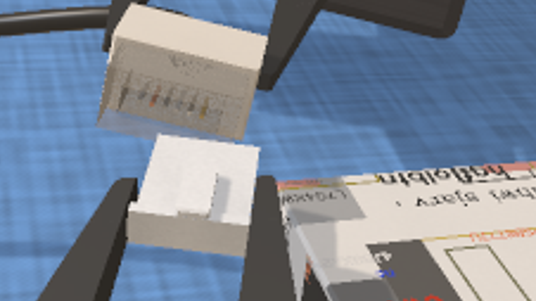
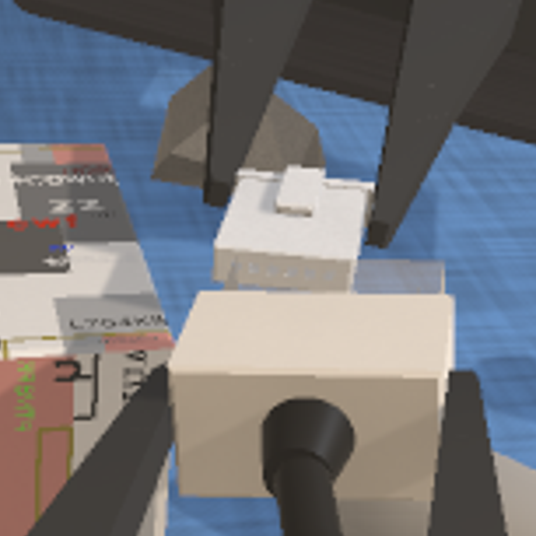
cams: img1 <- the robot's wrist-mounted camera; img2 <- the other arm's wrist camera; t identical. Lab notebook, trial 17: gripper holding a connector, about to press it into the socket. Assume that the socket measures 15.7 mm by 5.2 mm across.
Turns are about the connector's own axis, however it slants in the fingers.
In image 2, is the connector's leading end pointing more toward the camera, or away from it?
toward
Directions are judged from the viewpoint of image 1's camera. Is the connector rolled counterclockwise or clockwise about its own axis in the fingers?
clockwise
